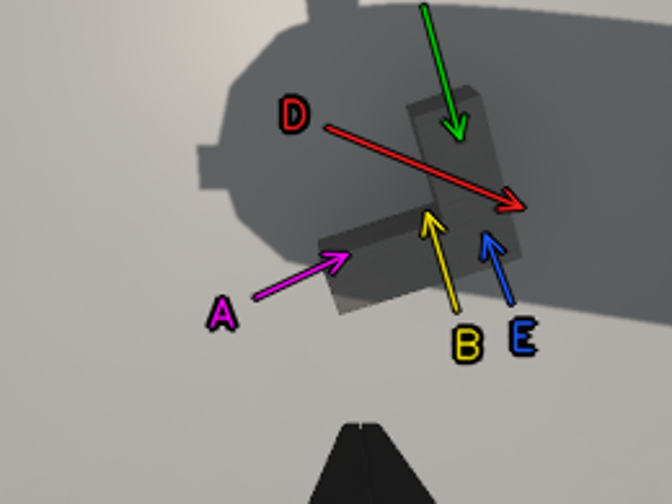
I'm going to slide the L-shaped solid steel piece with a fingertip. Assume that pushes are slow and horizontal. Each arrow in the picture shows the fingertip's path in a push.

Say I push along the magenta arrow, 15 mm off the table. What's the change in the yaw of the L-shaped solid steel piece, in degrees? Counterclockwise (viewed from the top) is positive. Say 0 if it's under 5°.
0
